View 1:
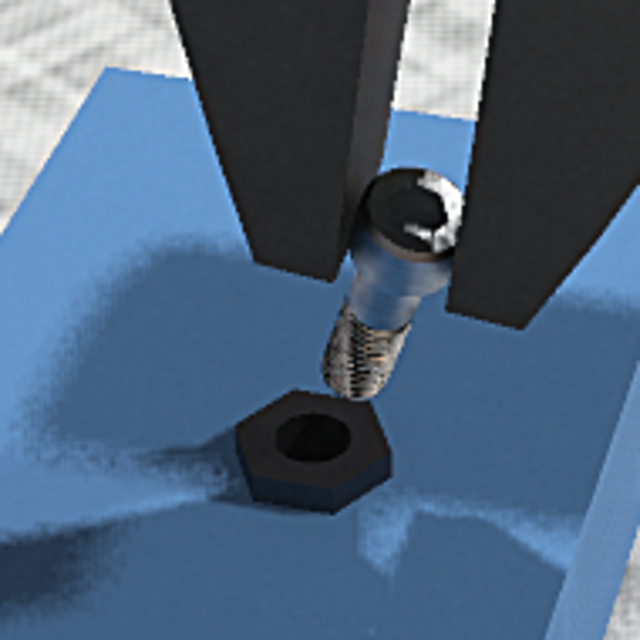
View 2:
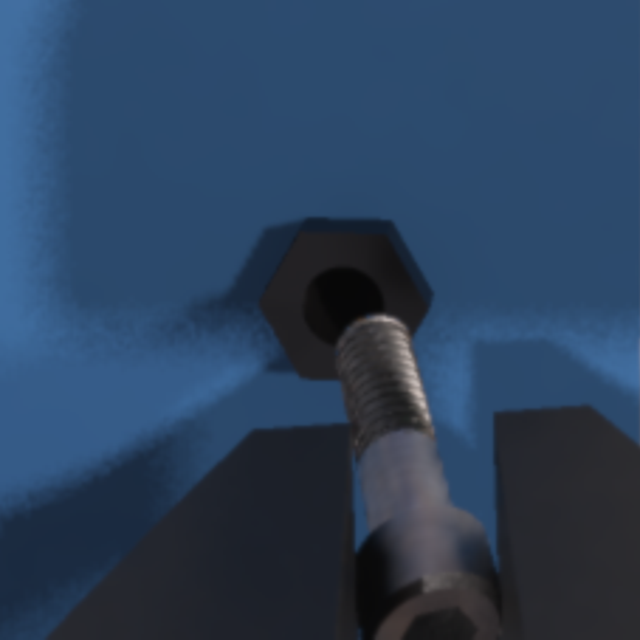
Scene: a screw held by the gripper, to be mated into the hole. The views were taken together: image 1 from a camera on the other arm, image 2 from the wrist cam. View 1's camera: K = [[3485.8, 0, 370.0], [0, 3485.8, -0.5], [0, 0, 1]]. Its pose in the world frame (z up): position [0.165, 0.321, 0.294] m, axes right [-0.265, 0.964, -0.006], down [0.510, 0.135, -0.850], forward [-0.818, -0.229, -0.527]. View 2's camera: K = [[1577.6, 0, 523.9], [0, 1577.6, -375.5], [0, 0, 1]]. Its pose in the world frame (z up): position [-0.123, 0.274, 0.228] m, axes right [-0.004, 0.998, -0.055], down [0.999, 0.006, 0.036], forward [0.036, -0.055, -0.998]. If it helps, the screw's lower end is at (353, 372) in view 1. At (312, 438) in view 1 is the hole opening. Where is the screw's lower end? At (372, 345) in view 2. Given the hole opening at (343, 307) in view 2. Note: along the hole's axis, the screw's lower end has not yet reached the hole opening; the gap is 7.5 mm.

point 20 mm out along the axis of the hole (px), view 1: (309, 251)
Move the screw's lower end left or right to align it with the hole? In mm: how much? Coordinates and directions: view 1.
4 mm left
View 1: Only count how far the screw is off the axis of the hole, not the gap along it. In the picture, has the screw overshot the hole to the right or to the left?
It has overshot to the right.
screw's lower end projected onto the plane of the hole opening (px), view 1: (354, 440)
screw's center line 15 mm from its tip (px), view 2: (407, 504)
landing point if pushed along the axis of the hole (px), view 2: (386, 300)
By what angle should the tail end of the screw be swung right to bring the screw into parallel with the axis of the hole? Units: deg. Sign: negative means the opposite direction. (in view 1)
-12
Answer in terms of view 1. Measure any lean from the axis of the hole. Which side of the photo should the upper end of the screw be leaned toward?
The left.
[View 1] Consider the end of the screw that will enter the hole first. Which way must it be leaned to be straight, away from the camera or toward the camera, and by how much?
Toward the camera, 21°
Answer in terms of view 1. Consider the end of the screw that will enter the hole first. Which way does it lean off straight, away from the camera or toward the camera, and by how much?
Away from the camera, 21°
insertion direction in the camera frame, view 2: [0.05, -0.04, 1.00]
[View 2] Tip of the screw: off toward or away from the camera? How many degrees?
Toward, 10°
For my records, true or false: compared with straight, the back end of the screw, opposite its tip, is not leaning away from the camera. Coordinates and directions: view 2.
False
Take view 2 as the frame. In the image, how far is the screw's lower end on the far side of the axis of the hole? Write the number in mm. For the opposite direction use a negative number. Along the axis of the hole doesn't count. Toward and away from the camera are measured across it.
-2
